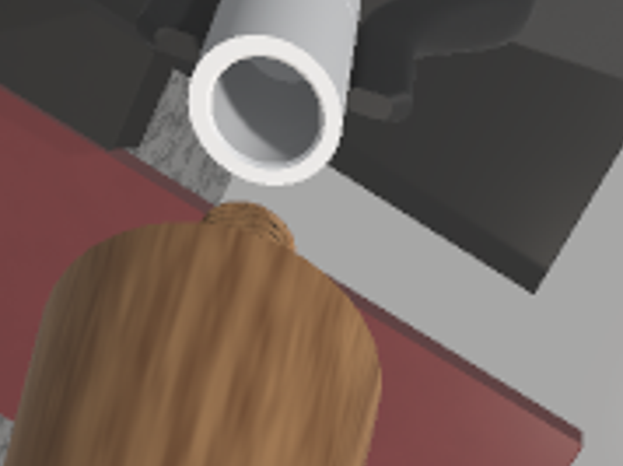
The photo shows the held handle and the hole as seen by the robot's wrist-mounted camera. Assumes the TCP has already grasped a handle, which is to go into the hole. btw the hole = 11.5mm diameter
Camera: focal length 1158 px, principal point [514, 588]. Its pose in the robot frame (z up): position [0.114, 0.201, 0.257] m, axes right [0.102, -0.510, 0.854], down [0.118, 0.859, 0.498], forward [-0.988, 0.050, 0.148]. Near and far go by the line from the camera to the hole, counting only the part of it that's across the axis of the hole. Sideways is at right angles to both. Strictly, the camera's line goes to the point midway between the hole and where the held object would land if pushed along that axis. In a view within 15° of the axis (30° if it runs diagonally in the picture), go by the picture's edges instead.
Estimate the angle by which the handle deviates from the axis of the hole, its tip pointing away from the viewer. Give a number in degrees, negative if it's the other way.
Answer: 0

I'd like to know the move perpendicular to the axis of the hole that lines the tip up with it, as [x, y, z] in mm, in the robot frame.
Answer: [4.0, -4.5, -1.9]

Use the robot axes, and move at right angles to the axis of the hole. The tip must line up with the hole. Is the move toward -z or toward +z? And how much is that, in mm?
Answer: -z, 1.9 mm

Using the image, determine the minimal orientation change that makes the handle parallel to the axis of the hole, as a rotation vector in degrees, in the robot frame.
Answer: [0, 0, 0]

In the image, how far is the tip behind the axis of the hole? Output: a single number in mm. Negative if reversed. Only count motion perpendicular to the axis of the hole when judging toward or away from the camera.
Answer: 6.2

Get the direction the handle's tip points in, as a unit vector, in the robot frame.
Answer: [-0.77, -0.56, -0.29]

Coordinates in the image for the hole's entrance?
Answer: [265, 113]

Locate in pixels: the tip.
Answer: [246, 244]

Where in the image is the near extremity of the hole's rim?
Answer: [278, 61]

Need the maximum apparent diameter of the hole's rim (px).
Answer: 116 px

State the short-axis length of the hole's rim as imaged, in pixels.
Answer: 100 px

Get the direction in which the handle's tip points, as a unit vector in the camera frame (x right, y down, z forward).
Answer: [-0.04, -0.72, 0.69]

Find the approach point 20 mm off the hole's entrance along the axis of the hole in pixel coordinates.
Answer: [241, 206]

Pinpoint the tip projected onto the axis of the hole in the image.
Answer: [247, 185]

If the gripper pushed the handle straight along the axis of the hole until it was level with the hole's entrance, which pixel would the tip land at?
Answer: [264, 169]
